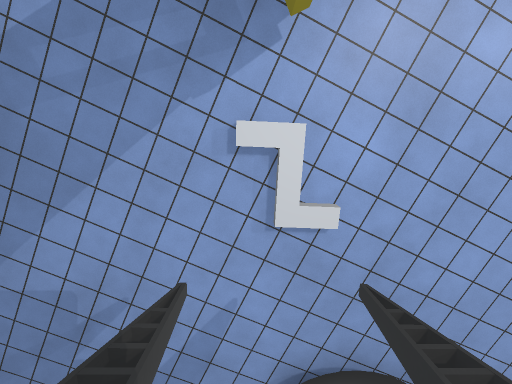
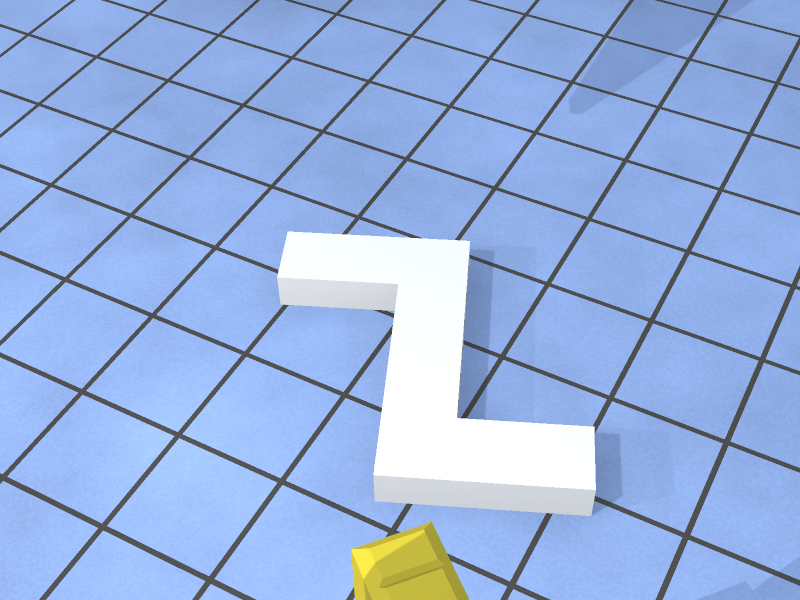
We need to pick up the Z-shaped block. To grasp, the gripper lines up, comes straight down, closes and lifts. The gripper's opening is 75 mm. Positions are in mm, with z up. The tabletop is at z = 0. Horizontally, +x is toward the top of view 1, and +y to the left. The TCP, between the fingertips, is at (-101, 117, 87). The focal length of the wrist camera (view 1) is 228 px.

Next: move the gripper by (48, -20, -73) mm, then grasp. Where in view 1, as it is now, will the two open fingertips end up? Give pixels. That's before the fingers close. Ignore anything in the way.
(240, 162) and (346, 164)

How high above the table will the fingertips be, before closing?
14 mm

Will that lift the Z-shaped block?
No.
